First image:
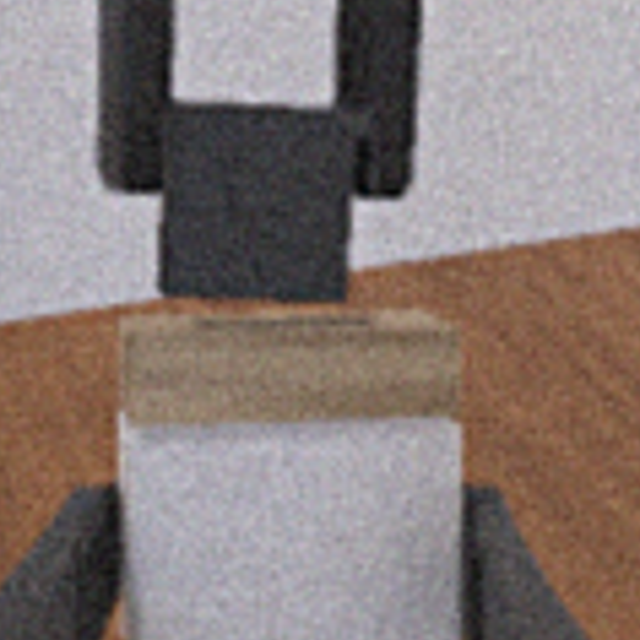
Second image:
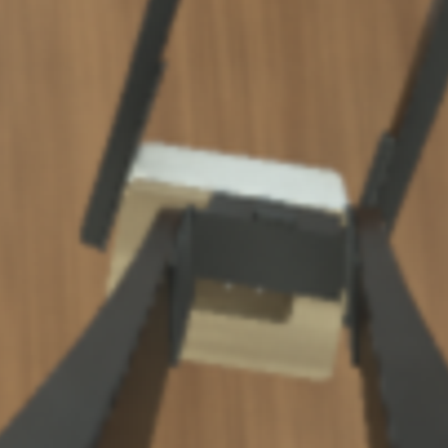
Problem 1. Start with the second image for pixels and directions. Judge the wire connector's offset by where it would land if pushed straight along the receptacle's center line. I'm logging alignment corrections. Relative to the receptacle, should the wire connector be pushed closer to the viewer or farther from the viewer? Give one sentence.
It should be pushed farther from the viewer.

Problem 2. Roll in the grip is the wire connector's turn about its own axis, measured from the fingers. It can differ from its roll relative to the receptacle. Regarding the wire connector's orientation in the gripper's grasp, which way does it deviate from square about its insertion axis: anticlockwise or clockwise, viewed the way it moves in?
Clockwise

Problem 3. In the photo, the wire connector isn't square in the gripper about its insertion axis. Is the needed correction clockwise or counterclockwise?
Counterclockwise

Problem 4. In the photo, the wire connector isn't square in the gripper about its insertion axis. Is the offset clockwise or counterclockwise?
Clockwise

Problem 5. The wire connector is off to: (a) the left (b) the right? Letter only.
b

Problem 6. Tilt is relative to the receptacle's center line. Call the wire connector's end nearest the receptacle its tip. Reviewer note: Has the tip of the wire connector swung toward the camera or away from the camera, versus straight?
The tip has swung 3° away from the camera.
